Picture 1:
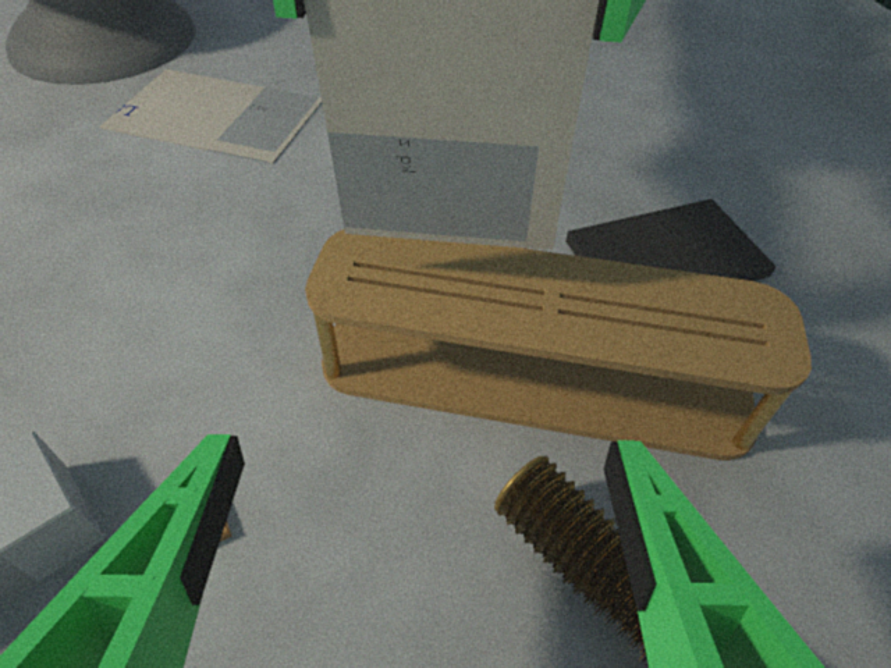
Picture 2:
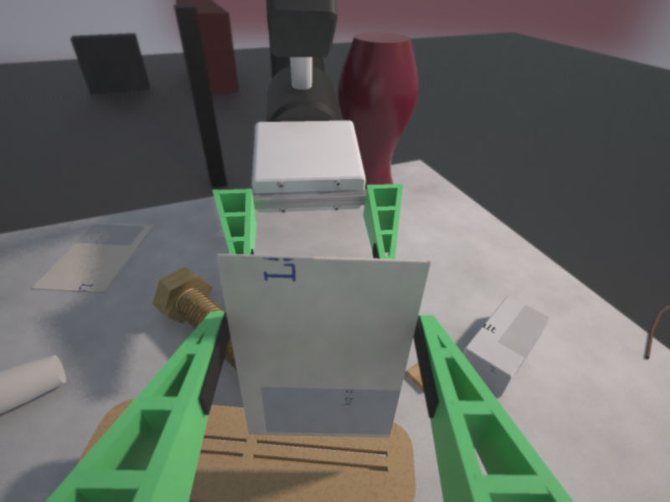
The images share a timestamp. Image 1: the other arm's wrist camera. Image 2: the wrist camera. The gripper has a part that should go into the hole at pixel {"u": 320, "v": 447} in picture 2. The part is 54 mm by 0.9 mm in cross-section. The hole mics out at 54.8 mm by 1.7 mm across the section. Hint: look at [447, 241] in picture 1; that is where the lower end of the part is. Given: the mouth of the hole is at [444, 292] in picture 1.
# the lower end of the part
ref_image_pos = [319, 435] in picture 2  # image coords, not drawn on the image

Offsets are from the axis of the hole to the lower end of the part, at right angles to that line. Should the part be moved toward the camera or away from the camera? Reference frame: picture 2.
away from the camera

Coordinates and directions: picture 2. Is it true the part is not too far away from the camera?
Yes

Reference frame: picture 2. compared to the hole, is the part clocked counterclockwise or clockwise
counterclockwise

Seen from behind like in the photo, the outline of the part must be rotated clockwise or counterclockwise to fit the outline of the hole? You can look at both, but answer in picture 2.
clockwise

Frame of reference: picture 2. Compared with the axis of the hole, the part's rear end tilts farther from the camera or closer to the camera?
farther

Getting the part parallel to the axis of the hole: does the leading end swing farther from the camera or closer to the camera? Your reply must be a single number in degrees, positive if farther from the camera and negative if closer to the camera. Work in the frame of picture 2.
2
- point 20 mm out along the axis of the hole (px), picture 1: [445, 238]
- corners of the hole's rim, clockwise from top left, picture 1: [351, 276], [541, 305], [540, 310], [349, 280]
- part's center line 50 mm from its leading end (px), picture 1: [447, 57]
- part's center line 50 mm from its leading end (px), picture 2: [321, 350]
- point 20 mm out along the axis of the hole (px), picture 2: [320, 423]
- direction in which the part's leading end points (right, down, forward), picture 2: [-0.04, 0.81, 0.59]
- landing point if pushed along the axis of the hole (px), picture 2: [319, 454]
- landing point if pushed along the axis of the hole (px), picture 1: [446, 285]

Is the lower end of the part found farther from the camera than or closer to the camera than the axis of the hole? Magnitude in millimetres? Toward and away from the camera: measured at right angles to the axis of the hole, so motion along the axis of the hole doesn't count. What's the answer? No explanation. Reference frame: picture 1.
farther, 3 mm

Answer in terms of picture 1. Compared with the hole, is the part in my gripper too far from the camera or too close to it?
It's too far from the camera.
